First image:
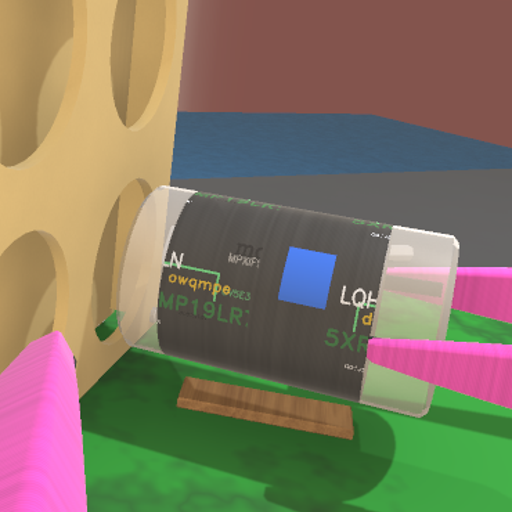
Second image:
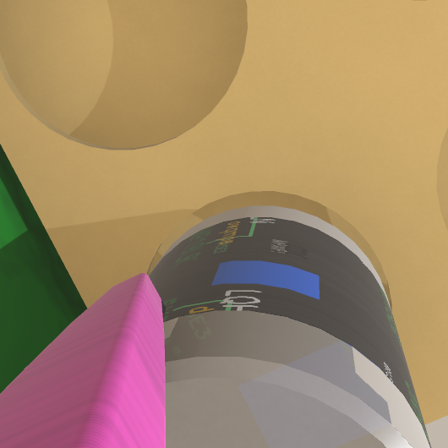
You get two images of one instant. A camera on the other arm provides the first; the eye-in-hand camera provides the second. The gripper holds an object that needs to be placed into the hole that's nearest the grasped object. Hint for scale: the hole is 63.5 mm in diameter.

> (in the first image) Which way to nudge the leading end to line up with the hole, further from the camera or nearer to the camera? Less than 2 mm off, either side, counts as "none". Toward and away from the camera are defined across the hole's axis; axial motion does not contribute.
none
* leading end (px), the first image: (145, 264)
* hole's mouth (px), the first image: (126, 261)
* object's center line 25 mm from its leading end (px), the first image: (210, 278)
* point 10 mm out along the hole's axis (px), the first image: (151, 266)
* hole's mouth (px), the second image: (265, 314)
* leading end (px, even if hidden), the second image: (265, 326)
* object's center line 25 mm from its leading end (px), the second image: (259, 363)
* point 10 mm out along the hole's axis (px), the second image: (263, 327)
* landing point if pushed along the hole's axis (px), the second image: (266, 316)
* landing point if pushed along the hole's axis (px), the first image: (127, 260)
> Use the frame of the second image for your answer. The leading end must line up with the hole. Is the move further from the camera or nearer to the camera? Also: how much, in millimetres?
0 mm
